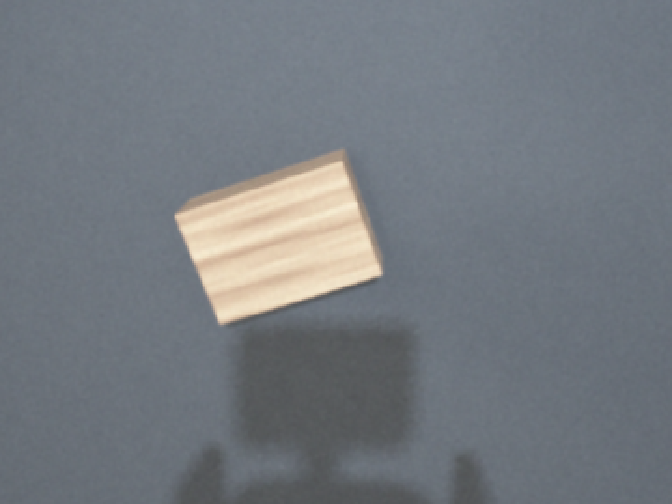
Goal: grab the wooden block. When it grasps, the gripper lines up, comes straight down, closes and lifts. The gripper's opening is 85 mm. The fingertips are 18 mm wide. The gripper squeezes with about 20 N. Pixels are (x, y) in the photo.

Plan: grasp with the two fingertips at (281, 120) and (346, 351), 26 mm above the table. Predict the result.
The fingers miss it, and close on air.
